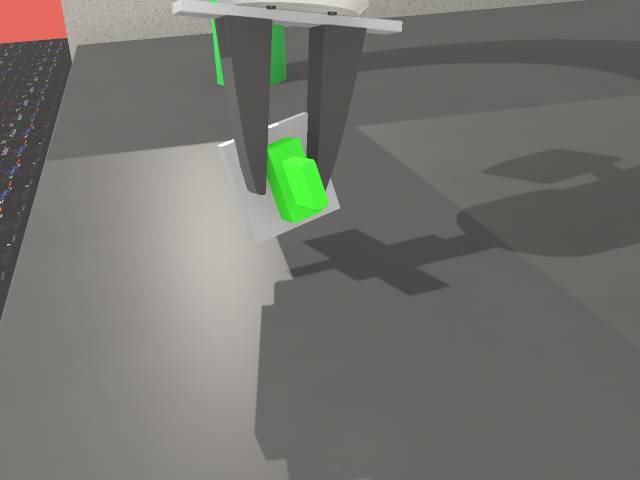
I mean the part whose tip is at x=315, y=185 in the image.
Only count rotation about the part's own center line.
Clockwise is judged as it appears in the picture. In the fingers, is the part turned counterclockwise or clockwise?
Counterclockwise
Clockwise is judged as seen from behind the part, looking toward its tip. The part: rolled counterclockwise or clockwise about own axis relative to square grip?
Clockwise
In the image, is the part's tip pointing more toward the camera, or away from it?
Toward
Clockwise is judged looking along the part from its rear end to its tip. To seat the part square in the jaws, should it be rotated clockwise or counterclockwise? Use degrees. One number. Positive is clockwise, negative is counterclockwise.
-21.8
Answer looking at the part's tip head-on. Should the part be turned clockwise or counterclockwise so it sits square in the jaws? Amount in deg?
21.8° clockwise
